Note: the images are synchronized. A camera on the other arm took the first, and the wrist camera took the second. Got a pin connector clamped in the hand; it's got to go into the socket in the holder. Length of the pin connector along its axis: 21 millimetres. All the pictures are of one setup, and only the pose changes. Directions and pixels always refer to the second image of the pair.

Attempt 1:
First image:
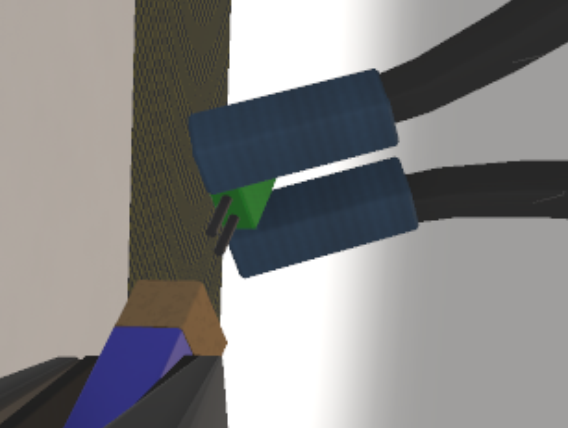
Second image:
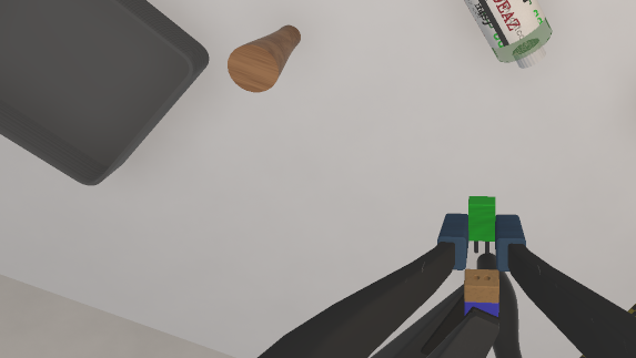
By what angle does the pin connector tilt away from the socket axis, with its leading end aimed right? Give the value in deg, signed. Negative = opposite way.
0.0

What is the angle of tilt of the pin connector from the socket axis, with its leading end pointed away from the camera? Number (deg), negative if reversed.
0.0

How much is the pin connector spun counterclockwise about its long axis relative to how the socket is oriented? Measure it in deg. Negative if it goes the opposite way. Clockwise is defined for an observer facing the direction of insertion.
0.0
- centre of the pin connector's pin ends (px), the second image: [481, 252]
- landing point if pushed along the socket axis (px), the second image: [481, 277]

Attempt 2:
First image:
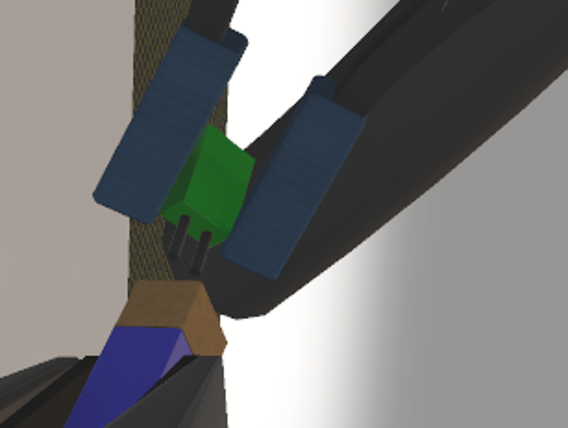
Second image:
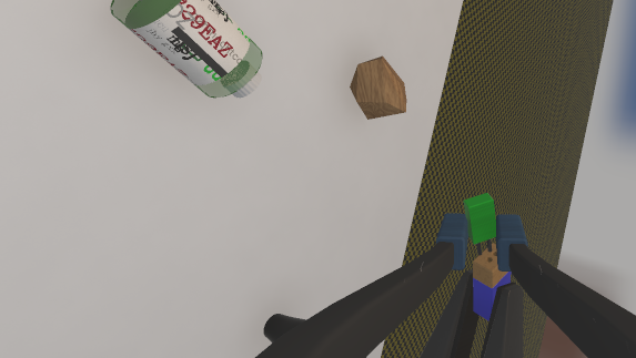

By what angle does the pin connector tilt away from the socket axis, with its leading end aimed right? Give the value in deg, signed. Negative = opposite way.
5.7

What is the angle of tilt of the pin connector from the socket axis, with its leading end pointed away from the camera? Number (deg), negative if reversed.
-1.3

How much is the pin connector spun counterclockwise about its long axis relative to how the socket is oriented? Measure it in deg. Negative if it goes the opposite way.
-30.5
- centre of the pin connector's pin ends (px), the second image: [485, 252]
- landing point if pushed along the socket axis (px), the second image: [484, 262]
